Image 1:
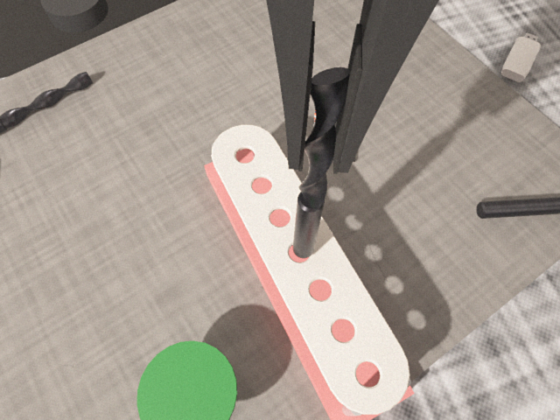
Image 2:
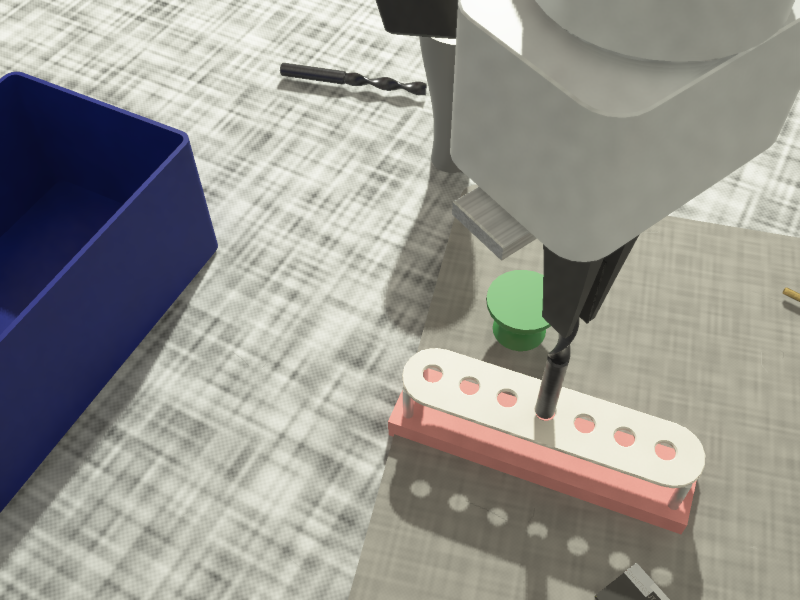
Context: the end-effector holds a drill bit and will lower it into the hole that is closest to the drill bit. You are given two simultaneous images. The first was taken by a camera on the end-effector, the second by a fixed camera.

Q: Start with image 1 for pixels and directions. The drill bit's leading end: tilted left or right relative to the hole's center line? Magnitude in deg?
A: 0°
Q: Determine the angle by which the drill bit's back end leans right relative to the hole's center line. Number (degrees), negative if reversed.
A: 0
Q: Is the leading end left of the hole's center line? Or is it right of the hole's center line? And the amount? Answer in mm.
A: Right, 1.2 mm
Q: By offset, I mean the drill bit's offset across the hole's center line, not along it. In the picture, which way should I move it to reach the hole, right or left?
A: left
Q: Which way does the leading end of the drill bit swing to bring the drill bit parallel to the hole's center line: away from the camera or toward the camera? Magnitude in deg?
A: Away, 1°
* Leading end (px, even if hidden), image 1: [303, 249]
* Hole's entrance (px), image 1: [299, 251]
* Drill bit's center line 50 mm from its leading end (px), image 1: [312, 188]
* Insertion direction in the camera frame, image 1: [0.00, 0.43, 0.90]
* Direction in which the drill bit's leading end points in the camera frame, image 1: [-0.01, 0.44, 0.90]
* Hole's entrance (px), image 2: [545, 410]
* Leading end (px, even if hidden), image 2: [544, 411]
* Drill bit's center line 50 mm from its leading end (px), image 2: [561, 348]
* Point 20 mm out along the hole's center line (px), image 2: [551, 386]
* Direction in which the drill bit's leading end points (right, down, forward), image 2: [0.01, 0.59, 0.81]
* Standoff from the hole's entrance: 1.7 mm
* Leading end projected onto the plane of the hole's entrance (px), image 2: [544, 413]
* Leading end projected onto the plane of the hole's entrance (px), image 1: [303, 250]
